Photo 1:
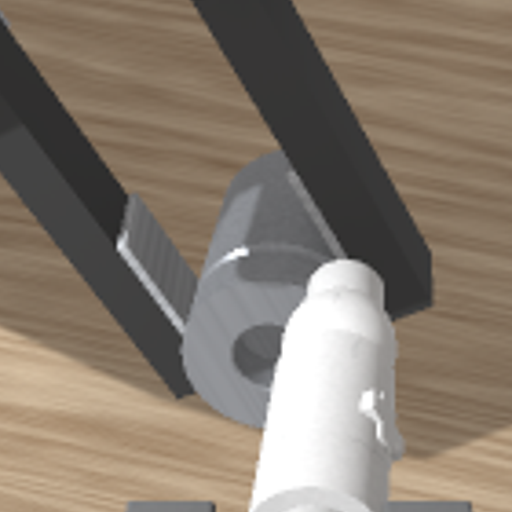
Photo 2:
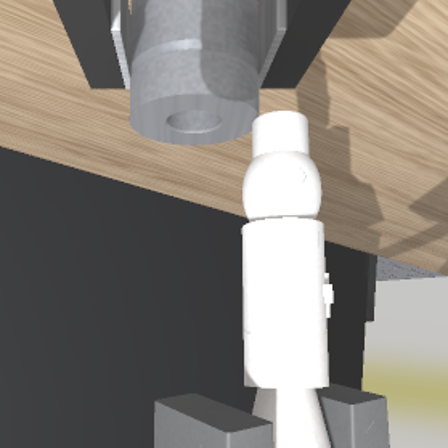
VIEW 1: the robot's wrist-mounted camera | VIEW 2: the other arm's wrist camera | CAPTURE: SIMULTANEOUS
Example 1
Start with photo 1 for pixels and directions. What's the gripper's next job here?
Shift the held part 8 mm to the left and 14 mm further from the camera. Then push it straight in.
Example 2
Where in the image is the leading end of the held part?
[346, 291]
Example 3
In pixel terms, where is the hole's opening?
[270, 358]
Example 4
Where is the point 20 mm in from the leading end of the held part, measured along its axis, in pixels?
[334, 388]
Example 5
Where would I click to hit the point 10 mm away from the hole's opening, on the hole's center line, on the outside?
[261, 404]
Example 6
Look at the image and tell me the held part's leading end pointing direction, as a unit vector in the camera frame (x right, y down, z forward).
[0.12, -0.60, 0.79]
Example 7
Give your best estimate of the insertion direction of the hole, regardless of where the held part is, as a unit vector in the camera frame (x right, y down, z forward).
[0.12, -0.60, 0.79]
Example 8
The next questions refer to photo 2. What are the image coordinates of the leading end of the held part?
[279, 121]
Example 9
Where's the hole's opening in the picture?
[194, 122]
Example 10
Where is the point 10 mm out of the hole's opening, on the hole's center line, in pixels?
[194, 175]
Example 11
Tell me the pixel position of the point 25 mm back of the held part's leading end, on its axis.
[283, 267]
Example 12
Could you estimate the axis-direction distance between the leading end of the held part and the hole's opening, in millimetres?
3
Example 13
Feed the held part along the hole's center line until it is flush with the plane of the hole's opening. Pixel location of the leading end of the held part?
[279, 106]
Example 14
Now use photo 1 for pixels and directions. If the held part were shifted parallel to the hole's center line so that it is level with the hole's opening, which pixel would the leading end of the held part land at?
[347, 279]
